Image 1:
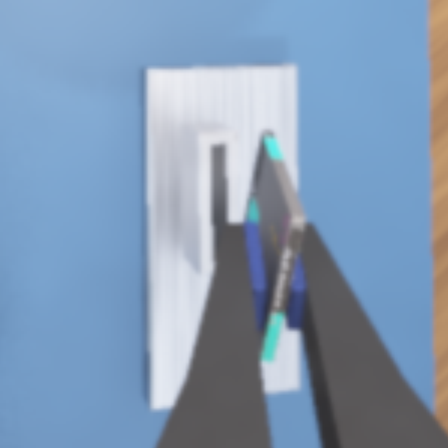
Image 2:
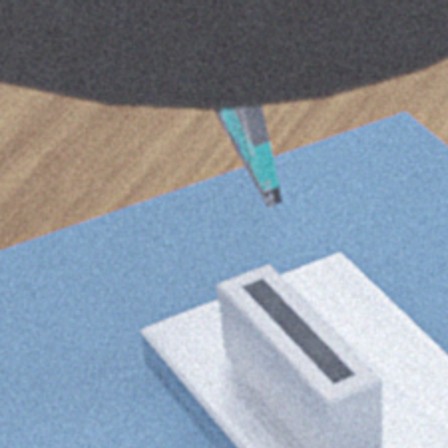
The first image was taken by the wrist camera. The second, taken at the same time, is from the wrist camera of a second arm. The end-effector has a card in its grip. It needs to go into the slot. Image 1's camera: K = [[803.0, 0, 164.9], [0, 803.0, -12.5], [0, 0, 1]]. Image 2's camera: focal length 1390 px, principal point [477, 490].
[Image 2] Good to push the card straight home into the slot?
Not yet. Swing the card's rear end 5 degrees to the right and 18 degrees further from the camera, pivoting on its leading end. Turn it 8 degrees anticlockwise, as seen from its rear end. Move the card 6.1 mm to the right and 7.2 mm nearer to the camera. Then push it straight in.
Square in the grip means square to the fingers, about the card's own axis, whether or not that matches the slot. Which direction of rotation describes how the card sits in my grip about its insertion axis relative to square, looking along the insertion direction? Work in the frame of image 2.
Clockwise
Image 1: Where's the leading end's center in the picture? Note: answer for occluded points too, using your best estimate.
[254, 189]
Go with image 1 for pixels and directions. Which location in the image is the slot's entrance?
[219, 203]
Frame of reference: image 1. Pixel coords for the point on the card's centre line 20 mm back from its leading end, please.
[270, 247]
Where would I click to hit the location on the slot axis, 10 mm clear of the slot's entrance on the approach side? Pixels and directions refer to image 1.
[234, 214]
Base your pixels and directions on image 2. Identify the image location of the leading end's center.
[238, 139]
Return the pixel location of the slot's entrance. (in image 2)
[297, 329]
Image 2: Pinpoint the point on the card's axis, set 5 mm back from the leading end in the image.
[232, 114]
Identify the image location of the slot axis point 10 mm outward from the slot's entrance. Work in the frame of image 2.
[293, 273]
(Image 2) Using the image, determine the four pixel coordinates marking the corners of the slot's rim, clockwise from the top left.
[240, 286], [263, 277], [357, 374], [333, 385]
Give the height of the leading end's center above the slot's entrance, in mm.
27.0
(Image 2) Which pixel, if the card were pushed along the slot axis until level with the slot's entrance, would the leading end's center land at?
[252, 300]
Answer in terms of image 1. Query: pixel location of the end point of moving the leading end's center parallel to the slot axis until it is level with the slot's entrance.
[210, 161]
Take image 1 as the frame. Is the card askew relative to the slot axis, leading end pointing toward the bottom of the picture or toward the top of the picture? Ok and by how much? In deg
14 degrees up
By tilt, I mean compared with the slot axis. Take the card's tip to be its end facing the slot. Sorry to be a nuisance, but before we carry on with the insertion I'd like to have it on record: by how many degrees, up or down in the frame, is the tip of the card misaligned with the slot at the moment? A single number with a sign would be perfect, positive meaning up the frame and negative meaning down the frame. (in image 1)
+14°
